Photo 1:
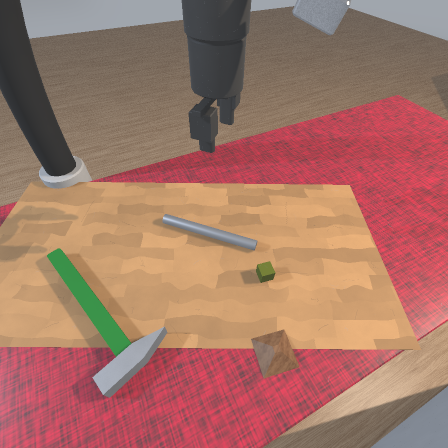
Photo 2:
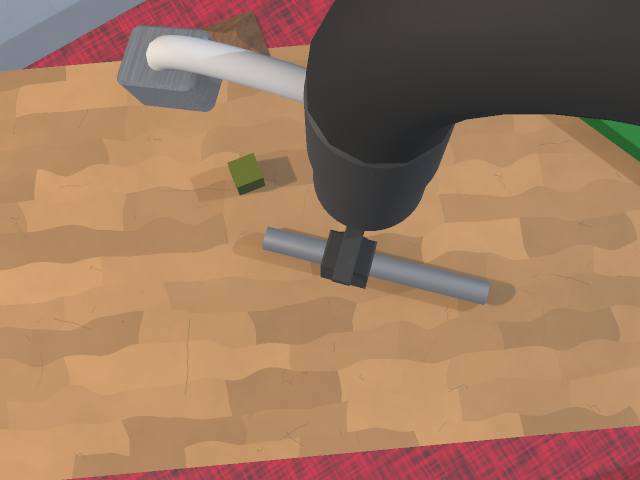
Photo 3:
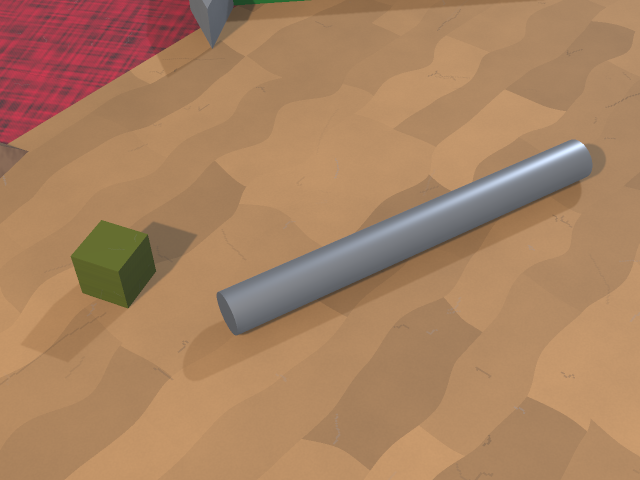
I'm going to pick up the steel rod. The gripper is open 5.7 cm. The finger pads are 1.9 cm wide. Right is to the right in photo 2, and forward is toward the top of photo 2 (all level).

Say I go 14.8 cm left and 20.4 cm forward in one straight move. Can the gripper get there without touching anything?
Yes
